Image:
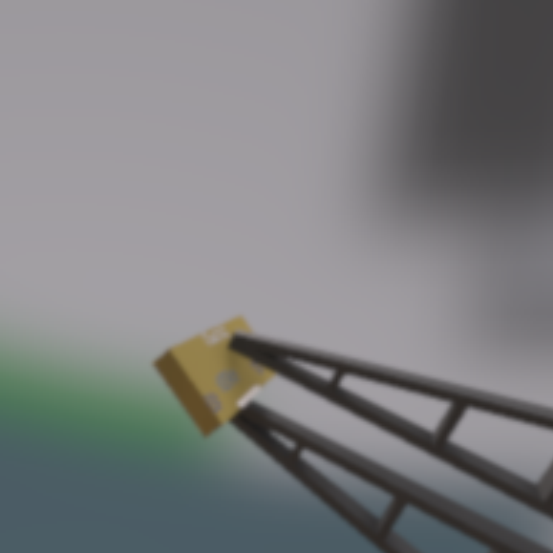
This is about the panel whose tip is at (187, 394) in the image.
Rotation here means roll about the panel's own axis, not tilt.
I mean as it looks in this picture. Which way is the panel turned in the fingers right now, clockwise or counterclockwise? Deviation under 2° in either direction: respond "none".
Clockwise
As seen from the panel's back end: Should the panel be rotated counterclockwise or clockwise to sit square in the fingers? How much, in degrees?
Clockwise, 26°
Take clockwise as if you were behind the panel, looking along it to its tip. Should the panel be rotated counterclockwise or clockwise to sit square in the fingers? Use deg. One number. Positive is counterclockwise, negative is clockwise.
-26
